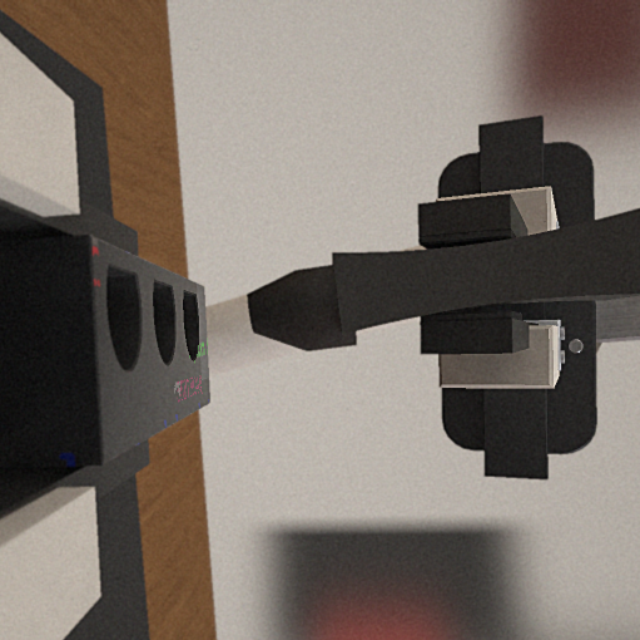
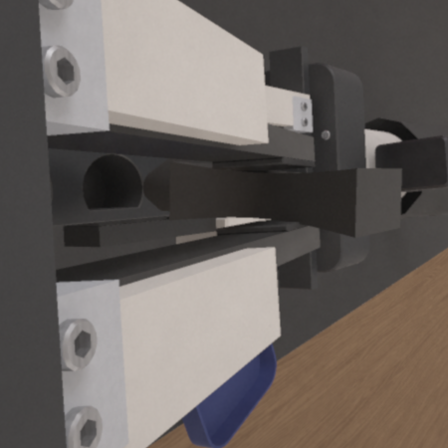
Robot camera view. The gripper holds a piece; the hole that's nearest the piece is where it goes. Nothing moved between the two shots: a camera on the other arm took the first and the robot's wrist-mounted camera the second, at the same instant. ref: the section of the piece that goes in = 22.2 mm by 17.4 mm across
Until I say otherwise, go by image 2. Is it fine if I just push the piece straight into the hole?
No. Swing the piece's tail end 5 degrees toward the top of the picture, pivoting on its tip. Then push it straight in.
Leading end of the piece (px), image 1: [250, 308]
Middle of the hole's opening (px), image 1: [165, 313]
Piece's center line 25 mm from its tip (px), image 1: [363, 293]
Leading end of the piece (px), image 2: [156, 186]
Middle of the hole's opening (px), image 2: [114, 188]
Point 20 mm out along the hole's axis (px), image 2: [158, 186]
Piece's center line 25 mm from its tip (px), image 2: [218, 190]
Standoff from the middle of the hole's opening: 20 mm
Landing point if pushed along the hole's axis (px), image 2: [114, 188]
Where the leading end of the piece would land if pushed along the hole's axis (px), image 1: [165, 313]
